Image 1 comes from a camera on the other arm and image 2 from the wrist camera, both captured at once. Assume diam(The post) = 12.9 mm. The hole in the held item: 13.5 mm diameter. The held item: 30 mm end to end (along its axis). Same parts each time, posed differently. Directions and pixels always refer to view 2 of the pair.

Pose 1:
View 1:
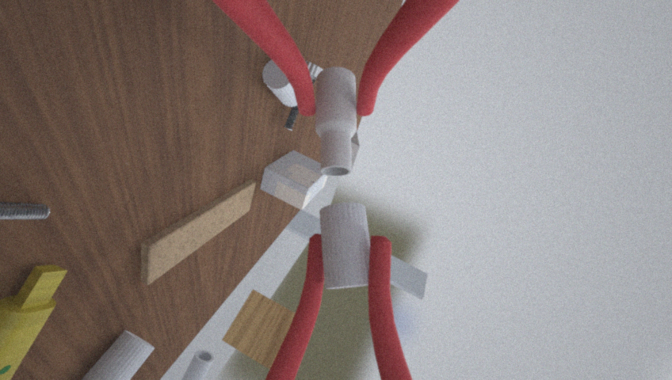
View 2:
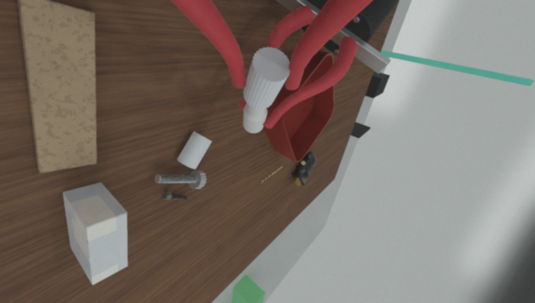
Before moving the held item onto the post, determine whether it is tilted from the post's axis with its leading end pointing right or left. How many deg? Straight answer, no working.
left, 7°

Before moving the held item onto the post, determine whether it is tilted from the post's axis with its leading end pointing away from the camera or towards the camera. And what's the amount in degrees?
towards, 2°

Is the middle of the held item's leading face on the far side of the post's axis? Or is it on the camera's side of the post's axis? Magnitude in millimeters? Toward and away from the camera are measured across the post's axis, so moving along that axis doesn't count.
camera's side, 4.9 mm
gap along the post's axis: 15.0 mm

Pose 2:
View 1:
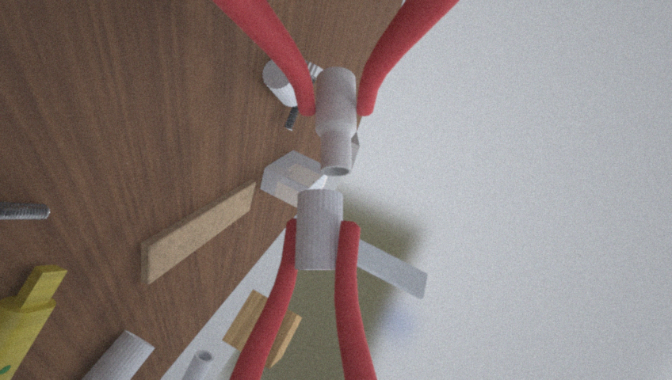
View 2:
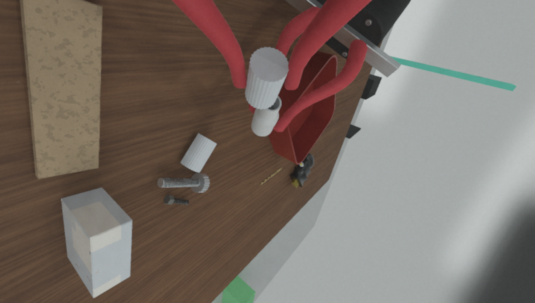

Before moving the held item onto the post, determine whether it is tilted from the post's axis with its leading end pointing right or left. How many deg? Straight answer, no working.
0°

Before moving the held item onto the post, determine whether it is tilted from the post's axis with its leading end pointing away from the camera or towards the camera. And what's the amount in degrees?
0°

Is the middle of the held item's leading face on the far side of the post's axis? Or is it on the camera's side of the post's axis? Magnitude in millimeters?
camera's side, 2.5 mm
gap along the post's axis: 8.6 mm

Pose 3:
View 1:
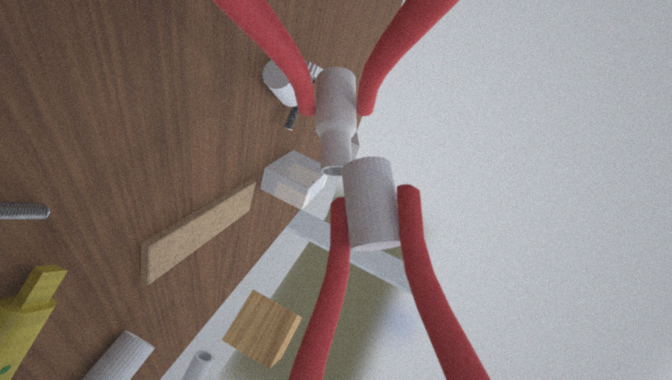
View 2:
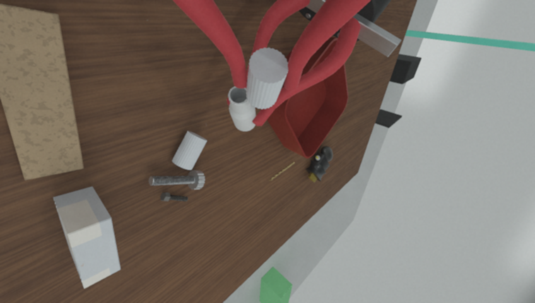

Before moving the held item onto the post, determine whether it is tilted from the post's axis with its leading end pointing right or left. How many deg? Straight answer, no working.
left, 7°

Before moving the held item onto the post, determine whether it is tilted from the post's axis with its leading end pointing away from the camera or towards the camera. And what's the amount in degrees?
away, 1°

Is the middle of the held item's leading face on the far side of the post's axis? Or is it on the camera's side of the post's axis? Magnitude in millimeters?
camera's side, 2.3 mm
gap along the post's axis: 1.4 mm
